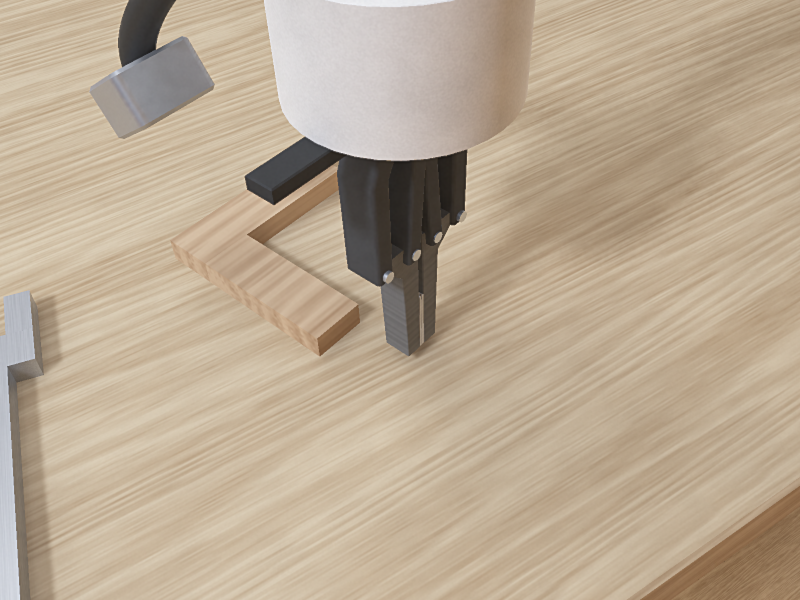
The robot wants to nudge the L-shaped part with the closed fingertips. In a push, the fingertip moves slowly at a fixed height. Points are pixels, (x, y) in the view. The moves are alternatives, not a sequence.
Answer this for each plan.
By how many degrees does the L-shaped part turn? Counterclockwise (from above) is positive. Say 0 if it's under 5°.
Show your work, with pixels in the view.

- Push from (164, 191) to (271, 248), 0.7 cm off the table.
Center of mass: (269, 246)
Looking along the push, its line passes 0.1 cm right of the center of mass.
That leaves almost no lever to turn it.
Answer: 0

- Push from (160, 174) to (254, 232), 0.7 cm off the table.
Center of mass: (269, 246)
Looking along the push, its line passes 0.1 cm left of the center of mass.
That leaves almost no lever to turn it.
Answer: 0
